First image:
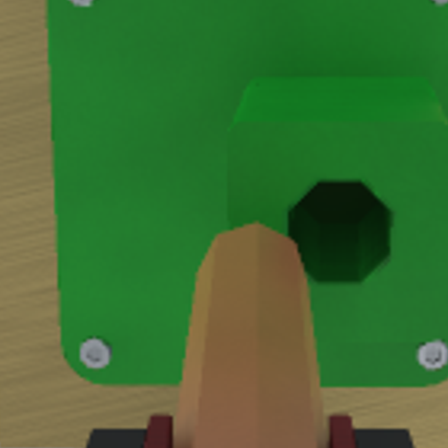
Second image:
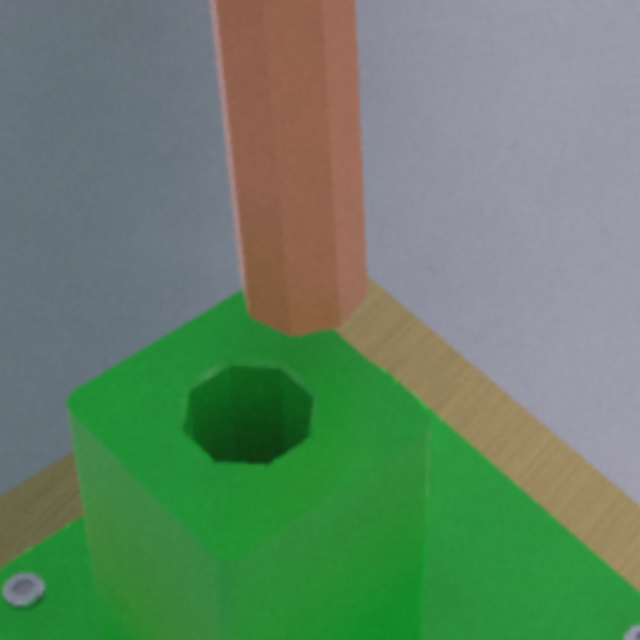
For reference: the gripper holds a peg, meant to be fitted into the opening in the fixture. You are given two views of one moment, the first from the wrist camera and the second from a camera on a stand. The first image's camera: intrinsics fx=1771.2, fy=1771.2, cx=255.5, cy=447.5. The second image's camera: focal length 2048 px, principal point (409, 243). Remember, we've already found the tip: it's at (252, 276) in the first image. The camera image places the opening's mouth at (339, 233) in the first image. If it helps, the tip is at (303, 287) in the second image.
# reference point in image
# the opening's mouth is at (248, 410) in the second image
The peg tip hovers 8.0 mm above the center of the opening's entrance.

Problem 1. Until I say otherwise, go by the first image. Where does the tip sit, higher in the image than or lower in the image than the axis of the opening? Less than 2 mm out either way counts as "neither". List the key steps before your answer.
Tip at (252, 276), opening at (339, 233)
Gap along the axis ≈ 8.0 mm
Pushed straight in, it lands at (255, 262)
Its miss has a component of 29.3 px toward the bottom of the picture
Scale that way ≈ 8.14 px/mm
Offset = 29.3 / 8.14 = 3.6 mm
So: lower

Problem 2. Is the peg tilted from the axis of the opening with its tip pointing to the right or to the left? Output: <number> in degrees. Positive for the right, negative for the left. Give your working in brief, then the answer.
Tip at (252, 276)
50 mm back along its center line: (251, 396)
If it were straight, that would be at (228, 395)
The difference has a component of 23.0 px to the right
At about 11.04 px/mm, that's 23.0 / 11.04 = 2.1 mm
Its back end leans asin(2.1 / 50) = 2° that way, so its tip points to the left
So: -2
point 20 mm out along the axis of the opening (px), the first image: (339, 268)
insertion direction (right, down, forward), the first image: [0.04, -0.31, 0.95]
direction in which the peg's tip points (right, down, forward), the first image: [0.00, -0.31, 0.95]
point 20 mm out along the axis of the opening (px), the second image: (240, 272)
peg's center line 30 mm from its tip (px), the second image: (286, 64)
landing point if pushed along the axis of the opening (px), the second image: (305, 340)

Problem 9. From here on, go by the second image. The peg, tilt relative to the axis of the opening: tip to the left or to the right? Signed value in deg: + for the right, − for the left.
2

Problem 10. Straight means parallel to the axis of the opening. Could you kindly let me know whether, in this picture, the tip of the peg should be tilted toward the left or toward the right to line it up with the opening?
The tip should be tilted toward the left.
